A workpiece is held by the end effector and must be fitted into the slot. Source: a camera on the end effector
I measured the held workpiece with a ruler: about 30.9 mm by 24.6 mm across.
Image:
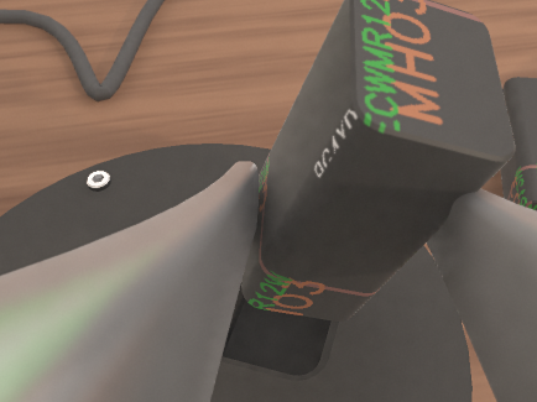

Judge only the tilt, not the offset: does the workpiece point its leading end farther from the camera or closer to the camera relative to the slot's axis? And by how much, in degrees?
farther, 8 degrees
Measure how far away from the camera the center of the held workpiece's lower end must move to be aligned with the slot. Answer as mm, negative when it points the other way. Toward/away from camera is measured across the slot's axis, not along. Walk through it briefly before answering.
Leading end at [301, 248], slot at [278, 297]
Gap along the axis ≈ 17.7 mm
Pushed straight in, it lands at [302, 292]
Its miss has a component of 3.6 px farther from the camera
Scale that way ≈ 3.72 px/mm
Offset = 3.6 / 3.72 = 1.0 mm
=> -1.0
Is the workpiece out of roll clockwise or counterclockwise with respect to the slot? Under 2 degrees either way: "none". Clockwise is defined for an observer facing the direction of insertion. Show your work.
Across its leading end, its midline runs from [248, 238] to [351, 258]
Matched to the slot, that would run from [251, 226] to [350, 270]
So it's rolled about 15° counterclockwise
=> counterclockwise
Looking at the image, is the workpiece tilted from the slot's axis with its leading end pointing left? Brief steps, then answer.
Leading end at [301, 248]
50 mm back along its center line: [404, 98]
If it were straight, that would be at [295, 62]
The difference has a component of 105.5 px right
At about 6.4 px/mm, that's 105.5 / 6.4 = 16.5 mm
Its tail end leans asin(16.5 / 50) = 19° that way, so its leading end points left
=> yes
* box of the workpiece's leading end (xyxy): [241, 180, 353, 322]
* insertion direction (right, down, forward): [0.00, 0.69, 0.73]
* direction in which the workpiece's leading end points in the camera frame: [-0.34, 0.57, 0.75]
